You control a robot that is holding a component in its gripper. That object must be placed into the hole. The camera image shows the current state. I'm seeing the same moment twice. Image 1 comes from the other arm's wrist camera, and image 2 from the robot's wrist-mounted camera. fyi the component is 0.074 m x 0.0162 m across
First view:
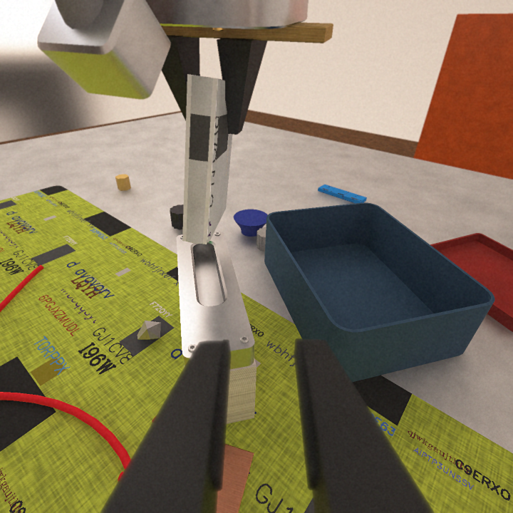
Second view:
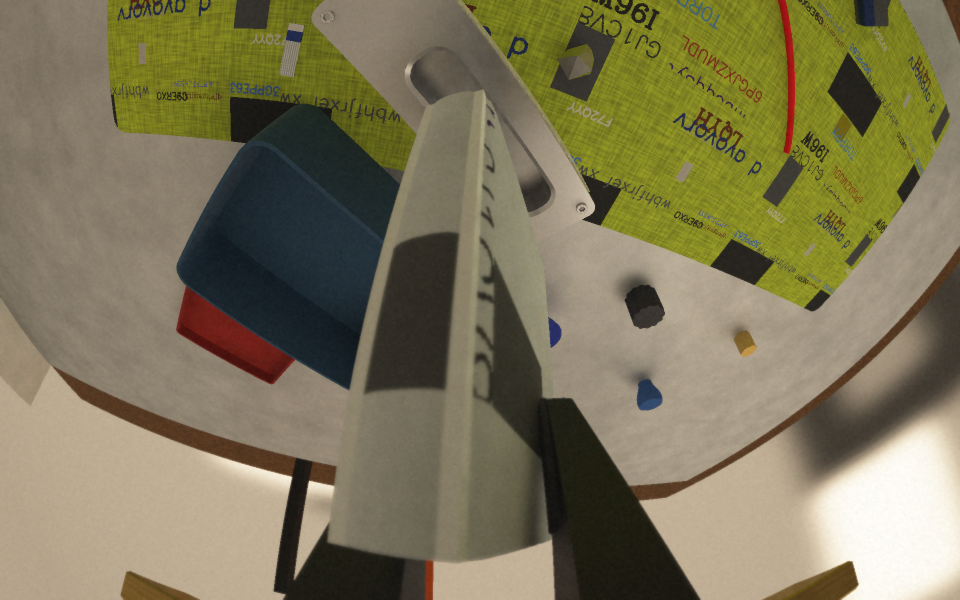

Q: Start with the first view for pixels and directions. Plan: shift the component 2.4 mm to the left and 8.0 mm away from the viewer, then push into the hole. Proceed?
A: No. That move goes the wrong way. Tilt the component's tail end 7° to the left and 7° toward the viewer, pivoting on its leading end. Turn it 18° anticlockwise, as seen from its tail end. Move the component 2.4 mm to the left and 8.0 mm toward the viewer. Then push it straight in.
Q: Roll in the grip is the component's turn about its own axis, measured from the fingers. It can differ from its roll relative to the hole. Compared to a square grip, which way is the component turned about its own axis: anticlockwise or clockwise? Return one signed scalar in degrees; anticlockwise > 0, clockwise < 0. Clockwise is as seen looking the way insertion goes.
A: 16
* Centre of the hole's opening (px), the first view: [207, 268]
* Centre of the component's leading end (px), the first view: [207, 221]
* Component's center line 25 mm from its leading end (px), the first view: [209, 185]
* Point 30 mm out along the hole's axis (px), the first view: [204, 233]
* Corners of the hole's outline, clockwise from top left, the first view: [191, 242], [212, 240], [226, 302], [199, 305]
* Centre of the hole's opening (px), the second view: [486, 138]
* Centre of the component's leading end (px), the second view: [497, 206]
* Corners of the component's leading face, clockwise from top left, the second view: [420, 104], [486, 84], [546, 277], [503, 285]
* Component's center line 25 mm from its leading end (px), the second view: [497, 272]
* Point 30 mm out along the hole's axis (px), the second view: [489, 174]
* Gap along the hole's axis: 34.7 mm
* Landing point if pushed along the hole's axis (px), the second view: [492, 158]
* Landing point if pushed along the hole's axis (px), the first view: [210, 262]
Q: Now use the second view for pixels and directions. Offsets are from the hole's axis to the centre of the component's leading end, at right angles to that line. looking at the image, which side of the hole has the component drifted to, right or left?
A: right
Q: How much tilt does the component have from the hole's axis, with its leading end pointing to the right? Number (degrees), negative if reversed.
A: 3
